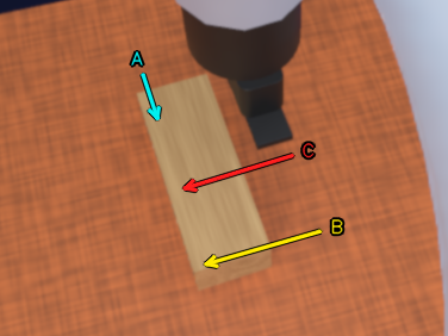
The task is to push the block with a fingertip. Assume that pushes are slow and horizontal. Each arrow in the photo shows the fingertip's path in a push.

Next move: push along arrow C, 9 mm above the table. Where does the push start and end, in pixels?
From (292, 155) to (185, 188)

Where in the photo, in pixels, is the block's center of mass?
(202, 178)

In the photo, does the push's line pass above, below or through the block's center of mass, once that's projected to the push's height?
Through it

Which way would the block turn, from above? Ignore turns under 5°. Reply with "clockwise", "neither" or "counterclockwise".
neither
